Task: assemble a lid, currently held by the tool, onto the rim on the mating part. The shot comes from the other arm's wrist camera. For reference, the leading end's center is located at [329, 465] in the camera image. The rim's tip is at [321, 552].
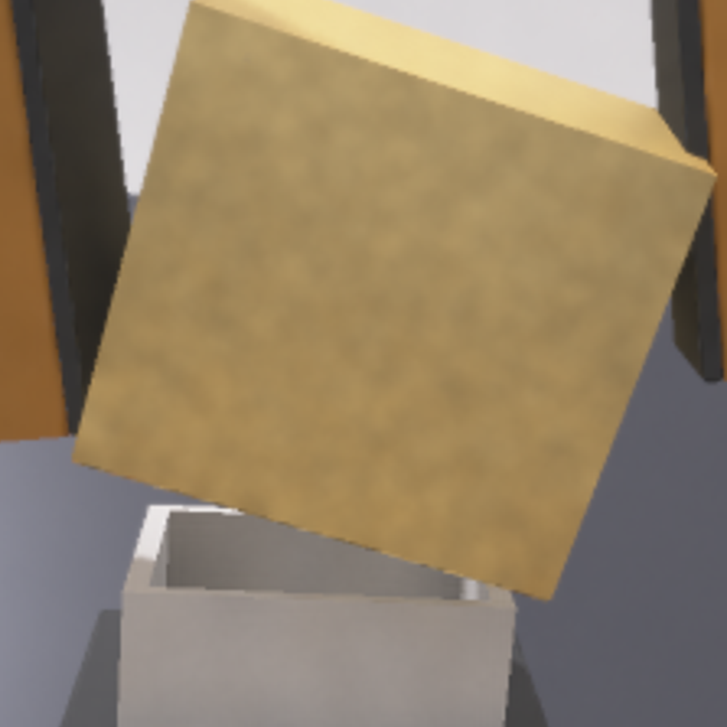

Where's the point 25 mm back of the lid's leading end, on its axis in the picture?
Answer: [447, 100]

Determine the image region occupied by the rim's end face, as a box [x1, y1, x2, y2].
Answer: [122, 504, 516, 608]

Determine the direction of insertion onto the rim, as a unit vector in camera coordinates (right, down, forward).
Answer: [-0.09, 0.97, 0.22]

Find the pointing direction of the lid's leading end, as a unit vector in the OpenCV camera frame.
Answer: [-0.31, 0.90, 0.31]

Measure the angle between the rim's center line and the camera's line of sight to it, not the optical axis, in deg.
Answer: 69.0°

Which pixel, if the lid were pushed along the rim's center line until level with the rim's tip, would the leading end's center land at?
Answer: [321, 579]

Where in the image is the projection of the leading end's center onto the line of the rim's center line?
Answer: [329, 444]

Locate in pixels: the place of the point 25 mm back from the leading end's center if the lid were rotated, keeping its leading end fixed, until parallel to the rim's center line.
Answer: [356, 77]

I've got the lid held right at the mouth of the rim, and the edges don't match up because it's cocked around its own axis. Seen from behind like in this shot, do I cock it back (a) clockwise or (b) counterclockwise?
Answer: b

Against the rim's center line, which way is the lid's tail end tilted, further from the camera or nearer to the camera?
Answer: Nearer

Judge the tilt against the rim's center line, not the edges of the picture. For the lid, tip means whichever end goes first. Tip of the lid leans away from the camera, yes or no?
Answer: Yes

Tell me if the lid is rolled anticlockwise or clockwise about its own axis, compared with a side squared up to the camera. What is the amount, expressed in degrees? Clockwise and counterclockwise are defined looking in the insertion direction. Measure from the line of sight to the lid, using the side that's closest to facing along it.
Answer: Anticlockwise, 2.3°

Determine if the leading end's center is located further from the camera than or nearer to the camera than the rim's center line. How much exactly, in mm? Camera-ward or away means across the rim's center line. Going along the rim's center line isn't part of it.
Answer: Nearer, 4.9 mm

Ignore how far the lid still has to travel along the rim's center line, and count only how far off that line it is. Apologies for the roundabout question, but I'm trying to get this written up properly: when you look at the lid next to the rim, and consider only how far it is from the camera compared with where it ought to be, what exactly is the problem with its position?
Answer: It's too close to the camera

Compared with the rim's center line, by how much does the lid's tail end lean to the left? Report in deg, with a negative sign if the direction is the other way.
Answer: -12.7

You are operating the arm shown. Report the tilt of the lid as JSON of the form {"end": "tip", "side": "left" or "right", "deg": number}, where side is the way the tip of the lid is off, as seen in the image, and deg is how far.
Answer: {"end": "tip", "side": "left", "deg": 12.7}
